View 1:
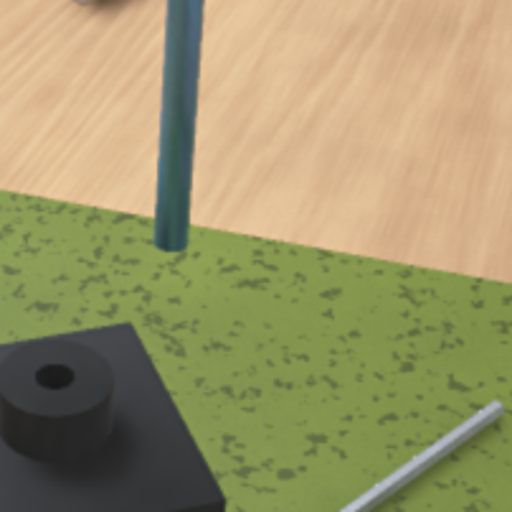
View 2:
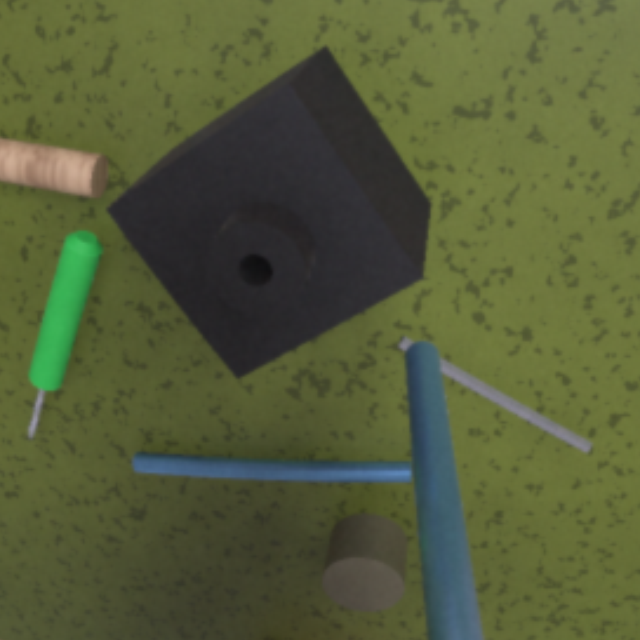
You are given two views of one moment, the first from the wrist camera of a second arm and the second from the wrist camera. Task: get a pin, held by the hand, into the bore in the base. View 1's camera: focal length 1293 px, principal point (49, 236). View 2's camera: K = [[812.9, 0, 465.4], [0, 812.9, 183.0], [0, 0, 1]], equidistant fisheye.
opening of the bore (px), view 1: (54, 376)
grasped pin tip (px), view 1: (170, 243)
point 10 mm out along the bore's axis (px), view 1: (54, 320)
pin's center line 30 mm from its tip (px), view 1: (181, 59)
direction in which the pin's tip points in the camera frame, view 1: [-0.01, 0.88, 0.47]
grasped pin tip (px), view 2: (421, 356)
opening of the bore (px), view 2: (255, 270)
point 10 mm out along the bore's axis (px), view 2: (240, 298)
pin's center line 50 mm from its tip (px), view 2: (449, 593)
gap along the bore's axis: 7.3 mm
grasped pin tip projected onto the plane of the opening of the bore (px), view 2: (424, 332)
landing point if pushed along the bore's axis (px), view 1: (168, 282)
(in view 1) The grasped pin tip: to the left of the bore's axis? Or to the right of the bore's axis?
right
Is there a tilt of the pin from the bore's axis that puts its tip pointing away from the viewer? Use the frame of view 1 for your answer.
no
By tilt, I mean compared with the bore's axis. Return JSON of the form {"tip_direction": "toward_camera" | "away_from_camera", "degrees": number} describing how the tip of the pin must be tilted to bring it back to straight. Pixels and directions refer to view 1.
{"tip_direction": "away_from_camera", "degrees": 6}
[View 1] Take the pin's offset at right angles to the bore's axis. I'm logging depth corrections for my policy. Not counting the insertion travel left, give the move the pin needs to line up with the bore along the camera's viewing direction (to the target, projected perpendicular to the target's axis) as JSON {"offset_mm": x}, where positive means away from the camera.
{"offset_mm": -24.0}
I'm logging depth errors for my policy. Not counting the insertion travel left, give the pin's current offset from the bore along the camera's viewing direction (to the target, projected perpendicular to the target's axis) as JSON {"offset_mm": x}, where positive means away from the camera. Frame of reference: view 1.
{"offset_mm": 24.0}
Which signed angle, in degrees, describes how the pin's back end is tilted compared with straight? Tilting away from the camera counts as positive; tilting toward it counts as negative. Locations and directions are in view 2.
-3°
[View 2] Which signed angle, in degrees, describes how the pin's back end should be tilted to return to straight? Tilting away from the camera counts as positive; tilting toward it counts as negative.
+3°
